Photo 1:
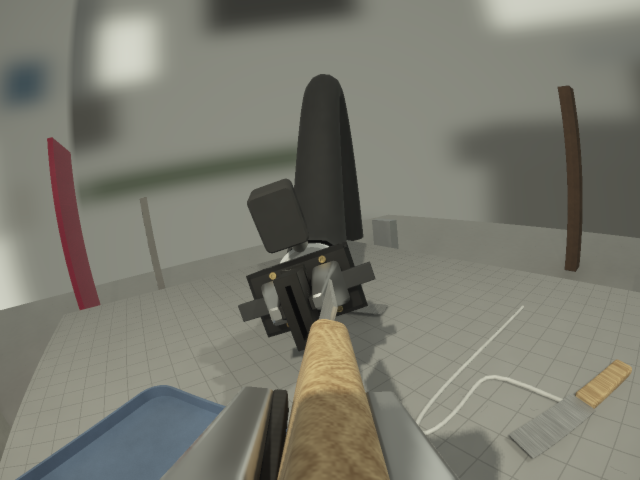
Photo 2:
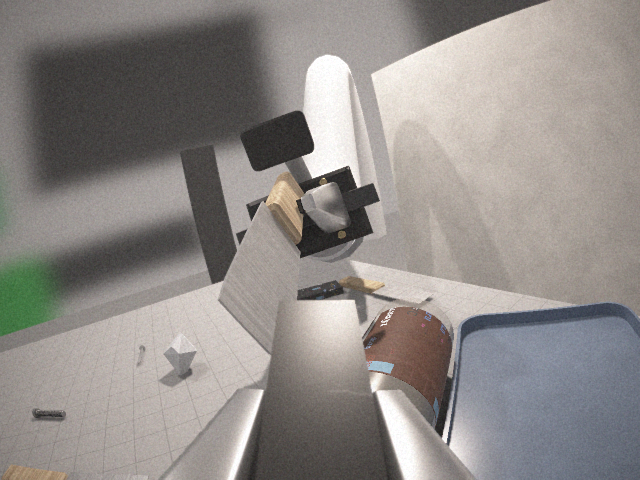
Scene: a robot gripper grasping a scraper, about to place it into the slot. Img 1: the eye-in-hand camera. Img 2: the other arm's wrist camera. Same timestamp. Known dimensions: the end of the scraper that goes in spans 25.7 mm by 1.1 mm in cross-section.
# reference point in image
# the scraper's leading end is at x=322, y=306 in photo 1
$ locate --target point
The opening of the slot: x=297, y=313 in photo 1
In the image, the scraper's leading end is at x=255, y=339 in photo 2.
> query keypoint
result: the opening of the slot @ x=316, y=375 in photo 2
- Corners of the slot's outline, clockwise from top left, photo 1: x=284, y=287, x=290, y=285, x=309, y=338, x=304, y=340
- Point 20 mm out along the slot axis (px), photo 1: x=293, y=323
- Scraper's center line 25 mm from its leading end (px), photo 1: x=322, y=319
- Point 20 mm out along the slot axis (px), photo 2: x=315, y=313
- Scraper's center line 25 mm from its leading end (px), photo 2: x=268, y=280
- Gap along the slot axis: 9.2 mm
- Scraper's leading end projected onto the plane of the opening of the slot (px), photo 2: x=249, y=370
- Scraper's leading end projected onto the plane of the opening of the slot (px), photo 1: x=322, y=302

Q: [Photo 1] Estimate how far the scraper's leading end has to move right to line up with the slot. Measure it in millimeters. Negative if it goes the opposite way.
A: -12.0

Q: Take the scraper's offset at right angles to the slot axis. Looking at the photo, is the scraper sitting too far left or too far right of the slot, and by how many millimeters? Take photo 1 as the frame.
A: Too far right, 12.0 mm

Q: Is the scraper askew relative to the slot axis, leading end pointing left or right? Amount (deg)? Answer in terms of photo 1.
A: 0°

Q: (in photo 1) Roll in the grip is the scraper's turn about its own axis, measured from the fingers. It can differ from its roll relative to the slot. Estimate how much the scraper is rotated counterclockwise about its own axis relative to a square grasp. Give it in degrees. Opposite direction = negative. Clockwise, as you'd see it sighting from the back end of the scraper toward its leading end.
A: -12

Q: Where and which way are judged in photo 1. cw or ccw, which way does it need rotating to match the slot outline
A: ccw

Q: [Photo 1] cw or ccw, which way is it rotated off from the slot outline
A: cw

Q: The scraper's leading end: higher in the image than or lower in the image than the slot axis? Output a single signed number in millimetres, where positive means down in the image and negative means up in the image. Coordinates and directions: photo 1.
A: -5.2

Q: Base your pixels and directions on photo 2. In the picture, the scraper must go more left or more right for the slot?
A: More right

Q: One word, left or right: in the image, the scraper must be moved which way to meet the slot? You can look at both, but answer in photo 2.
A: right
